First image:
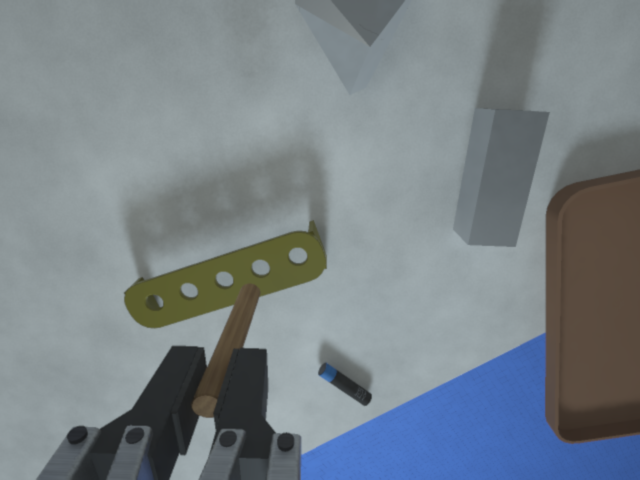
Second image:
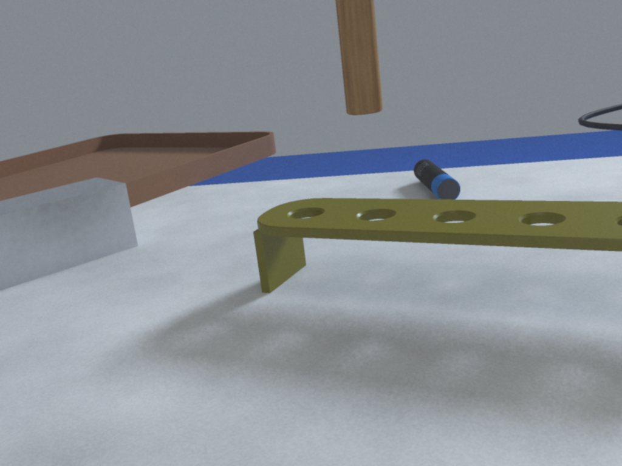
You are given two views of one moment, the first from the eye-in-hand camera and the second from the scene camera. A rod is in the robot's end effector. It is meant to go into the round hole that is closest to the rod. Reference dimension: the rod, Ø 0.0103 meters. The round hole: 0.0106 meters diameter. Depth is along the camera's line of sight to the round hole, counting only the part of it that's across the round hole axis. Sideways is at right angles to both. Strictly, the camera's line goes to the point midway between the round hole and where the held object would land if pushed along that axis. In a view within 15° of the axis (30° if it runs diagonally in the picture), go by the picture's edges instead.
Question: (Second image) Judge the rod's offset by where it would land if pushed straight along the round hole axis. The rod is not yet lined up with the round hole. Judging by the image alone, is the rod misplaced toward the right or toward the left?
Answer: Toward the left

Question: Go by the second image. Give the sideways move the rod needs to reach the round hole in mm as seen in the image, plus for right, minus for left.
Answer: +1 mm

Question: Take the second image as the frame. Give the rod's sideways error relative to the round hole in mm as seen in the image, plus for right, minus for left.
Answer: -1 mm

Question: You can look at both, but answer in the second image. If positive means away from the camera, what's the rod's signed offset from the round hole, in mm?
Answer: -1 mm
